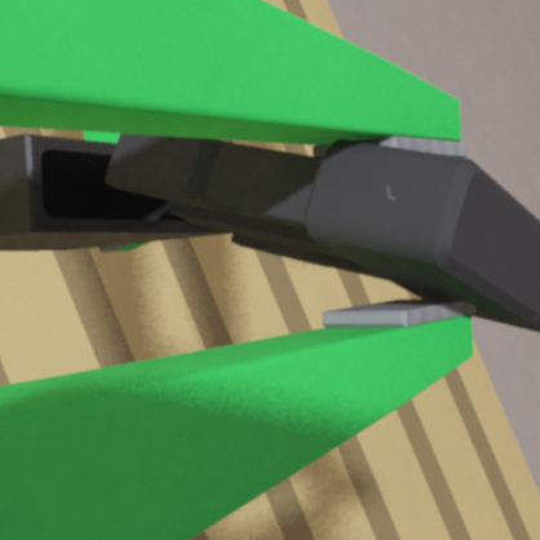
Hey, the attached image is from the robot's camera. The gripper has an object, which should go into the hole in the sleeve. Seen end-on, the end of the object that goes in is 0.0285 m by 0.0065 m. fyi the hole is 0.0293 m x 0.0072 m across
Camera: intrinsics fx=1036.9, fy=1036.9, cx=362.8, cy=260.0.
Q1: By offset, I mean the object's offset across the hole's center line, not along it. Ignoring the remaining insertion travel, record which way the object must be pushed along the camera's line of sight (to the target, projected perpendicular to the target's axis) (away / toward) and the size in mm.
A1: Toward, 2.6 mm
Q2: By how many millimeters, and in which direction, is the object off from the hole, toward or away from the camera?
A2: 2.6 mm away from the camera
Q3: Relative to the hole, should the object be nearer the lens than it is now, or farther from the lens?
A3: Nearer
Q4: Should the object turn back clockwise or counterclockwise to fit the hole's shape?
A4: counterclockwise
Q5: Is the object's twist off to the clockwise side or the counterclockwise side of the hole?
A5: clockwise
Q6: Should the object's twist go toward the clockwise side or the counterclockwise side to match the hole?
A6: counterclockwise
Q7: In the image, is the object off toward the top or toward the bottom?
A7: Bottom
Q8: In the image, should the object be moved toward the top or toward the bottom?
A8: Top
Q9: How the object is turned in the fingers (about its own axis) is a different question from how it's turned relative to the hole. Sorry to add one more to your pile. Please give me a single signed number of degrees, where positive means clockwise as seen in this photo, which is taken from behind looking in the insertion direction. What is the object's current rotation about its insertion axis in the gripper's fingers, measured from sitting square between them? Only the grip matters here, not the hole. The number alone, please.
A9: 18
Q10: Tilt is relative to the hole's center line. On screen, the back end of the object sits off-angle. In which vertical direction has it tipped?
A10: Down
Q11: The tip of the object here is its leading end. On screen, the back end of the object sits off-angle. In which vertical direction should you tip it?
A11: Up
